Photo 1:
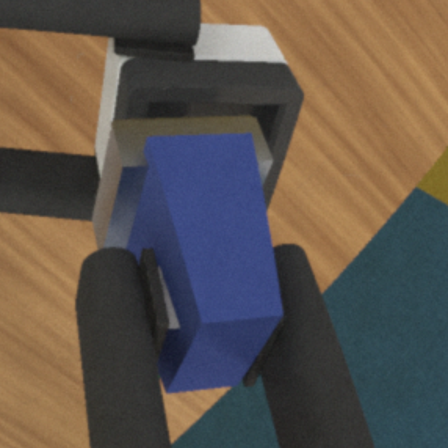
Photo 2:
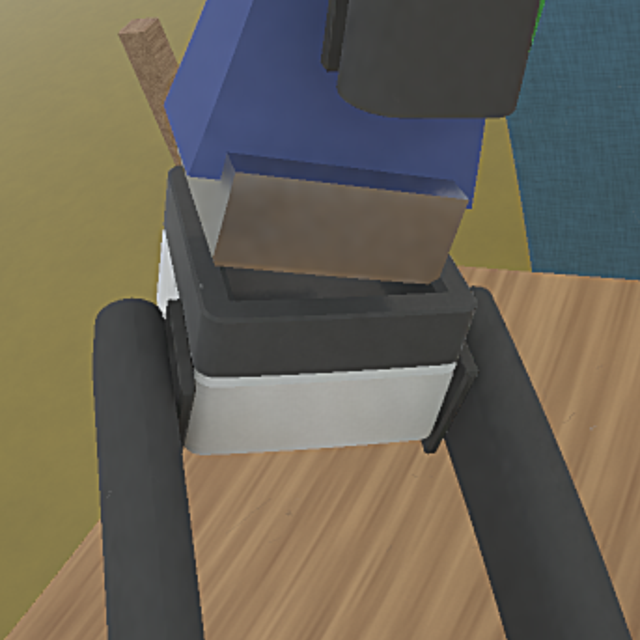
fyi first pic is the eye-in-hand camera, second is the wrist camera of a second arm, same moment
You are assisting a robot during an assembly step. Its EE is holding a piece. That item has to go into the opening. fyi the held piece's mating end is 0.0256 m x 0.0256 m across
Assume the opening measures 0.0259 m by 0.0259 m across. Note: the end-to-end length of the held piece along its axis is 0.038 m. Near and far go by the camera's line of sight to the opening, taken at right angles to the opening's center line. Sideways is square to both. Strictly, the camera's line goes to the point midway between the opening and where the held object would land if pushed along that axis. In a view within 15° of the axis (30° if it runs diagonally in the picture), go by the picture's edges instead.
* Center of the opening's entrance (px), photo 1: (204, 160)
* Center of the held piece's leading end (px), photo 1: (169, 166)
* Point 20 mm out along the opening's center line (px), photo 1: (228, 234)
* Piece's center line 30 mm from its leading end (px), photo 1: (209, 310)
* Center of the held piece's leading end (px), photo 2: (297, 216)
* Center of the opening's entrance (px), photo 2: (314, 230)
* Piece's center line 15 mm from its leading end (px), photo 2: (331, 96)
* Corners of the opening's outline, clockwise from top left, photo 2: (201, 179), (375, 177), (439, 287), (236, 295)
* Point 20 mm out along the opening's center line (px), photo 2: (338, 90)
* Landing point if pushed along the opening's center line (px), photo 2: (285, 278)
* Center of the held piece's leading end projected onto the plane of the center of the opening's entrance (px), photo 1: (160, 134)

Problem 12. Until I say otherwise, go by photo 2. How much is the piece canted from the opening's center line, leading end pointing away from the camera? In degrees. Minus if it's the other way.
-6

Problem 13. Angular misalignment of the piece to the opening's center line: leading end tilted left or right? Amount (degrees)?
Left, 6 degrees

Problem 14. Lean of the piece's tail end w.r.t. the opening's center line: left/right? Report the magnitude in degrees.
Right, 6 degrees

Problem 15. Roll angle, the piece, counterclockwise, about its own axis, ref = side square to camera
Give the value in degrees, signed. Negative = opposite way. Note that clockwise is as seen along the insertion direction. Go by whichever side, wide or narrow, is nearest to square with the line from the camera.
+23

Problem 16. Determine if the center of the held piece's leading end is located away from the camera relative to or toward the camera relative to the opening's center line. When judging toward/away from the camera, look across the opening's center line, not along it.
Toward

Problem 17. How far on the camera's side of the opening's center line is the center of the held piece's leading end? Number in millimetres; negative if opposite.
+11
